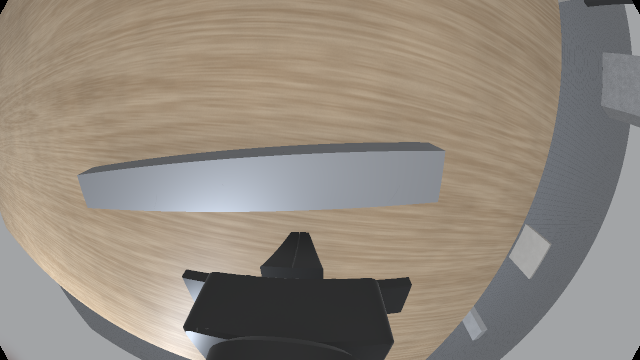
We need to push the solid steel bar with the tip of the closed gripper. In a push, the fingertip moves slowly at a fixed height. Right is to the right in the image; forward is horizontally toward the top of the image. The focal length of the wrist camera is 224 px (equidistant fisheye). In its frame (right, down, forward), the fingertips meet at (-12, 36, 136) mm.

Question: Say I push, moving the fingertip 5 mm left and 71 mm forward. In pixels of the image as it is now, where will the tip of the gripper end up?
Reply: (286, 119)

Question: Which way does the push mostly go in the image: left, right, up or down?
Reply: up

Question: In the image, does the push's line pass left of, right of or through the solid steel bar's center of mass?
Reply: Right of it

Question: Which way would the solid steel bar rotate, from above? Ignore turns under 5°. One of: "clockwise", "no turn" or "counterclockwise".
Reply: counterclockwise

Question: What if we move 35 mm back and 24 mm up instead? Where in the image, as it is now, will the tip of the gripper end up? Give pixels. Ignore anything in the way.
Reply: (300, 302)

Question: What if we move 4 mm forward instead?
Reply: (299, 232)

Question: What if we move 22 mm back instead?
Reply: (301, 262)

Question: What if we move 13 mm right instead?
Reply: (320, 237)

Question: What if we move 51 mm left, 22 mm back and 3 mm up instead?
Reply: (228, 262)
